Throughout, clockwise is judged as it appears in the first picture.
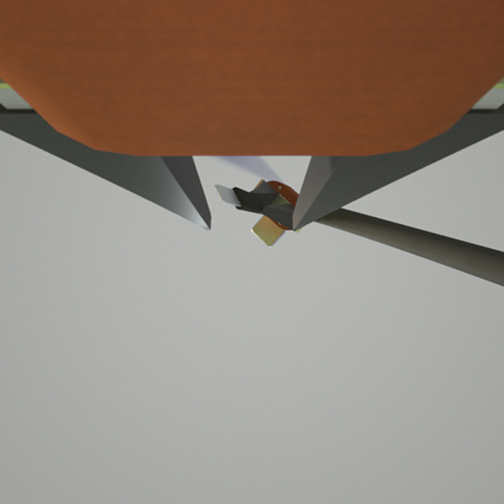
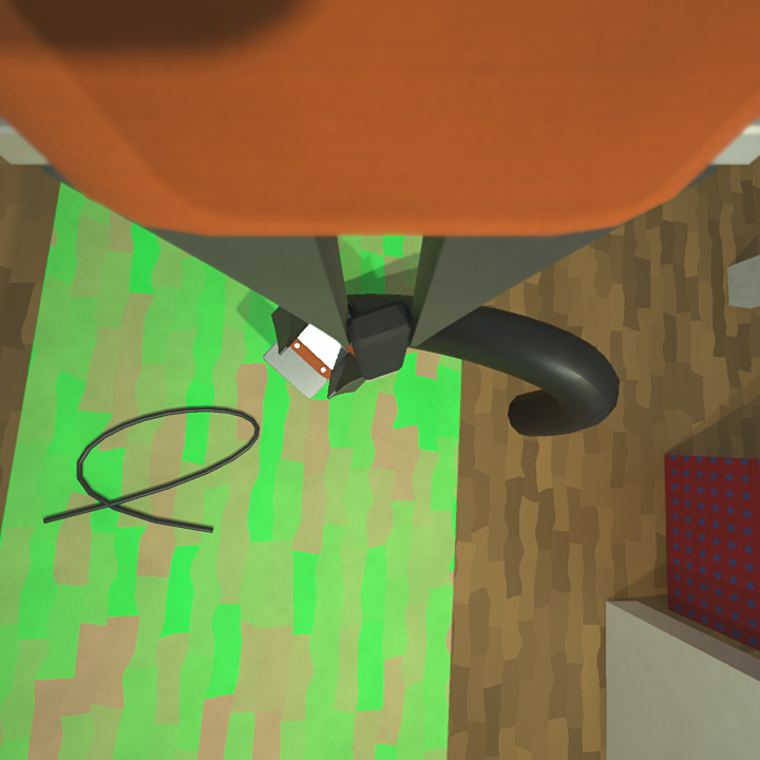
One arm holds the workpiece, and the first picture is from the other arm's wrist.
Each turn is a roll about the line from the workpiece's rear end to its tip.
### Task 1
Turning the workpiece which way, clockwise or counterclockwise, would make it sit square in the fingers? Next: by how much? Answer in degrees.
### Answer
Counterclockwise, 19°

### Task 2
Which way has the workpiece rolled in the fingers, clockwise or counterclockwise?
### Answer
Clockwise
